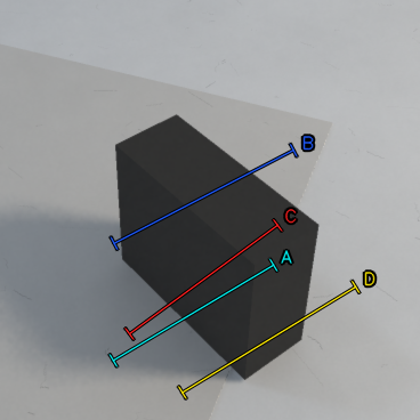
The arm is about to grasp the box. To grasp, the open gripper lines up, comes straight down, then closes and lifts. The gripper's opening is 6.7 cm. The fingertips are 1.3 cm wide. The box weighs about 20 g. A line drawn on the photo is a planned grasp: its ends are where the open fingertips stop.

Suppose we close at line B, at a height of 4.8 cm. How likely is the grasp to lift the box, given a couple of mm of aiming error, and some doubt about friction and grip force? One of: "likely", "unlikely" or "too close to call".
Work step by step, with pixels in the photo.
Open fingertips: (114, 243) and (293, 150)
Way in: clear.
The fingers overlap it by 0.4 cm from their tips.
Width at the pads: 2.4 cm
Once gripped, the pads press on it head-on.
Weight: about 20 g
Center of mass: (209, 243), 0.0 cm horizontally from the middle of where it's gripped
The pads can hold that.
Answer: likely
